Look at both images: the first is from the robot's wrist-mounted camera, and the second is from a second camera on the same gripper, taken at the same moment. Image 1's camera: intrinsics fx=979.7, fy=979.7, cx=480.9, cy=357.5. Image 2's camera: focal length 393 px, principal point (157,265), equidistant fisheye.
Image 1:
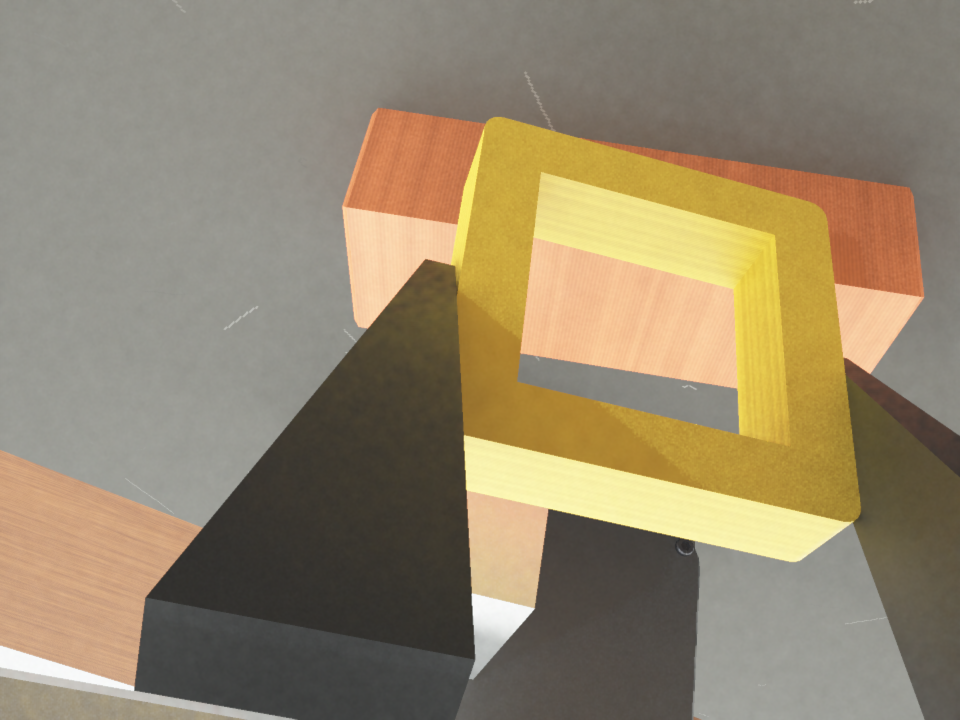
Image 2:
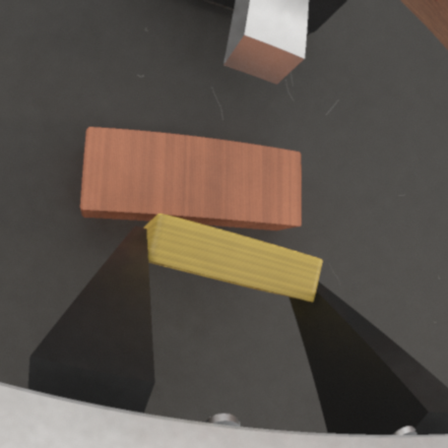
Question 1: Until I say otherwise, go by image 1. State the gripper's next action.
Roll the held collar 2.4 degrees clockwise, as seen from its tail end. Then slide it straight on.
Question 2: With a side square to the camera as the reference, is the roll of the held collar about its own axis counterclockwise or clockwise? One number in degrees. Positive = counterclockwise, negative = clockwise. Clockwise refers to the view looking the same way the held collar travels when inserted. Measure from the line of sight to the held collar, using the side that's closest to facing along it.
24.9
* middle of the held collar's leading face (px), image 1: (622,355)
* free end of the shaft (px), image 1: (484,535)
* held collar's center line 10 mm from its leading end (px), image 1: (649,315)
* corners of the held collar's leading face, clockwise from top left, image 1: (466,176), (782,260), (806,566), (413,479)
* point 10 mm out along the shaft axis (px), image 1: (494,517)
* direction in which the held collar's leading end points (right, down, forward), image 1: [-0.24, 0.53, 0.81]
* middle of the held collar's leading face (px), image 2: (222,241)
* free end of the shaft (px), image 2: (262,61)
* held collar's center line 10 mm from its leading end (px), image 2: (216,269)
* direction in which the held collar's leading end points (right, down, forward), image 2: [0.24, -0.97, 0.01]
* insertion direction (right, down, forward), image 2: [0.21, -0.98, 0.04]
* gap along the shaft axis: 77 mm
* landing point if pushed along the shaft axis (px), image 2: (255,57)
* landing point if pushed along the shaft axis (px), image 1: (499,545)
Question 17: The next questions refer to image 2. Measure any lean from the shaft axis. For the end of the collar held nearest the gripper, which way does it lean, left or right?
left
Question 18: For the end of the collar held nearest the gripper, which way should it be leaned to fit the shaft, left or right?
right
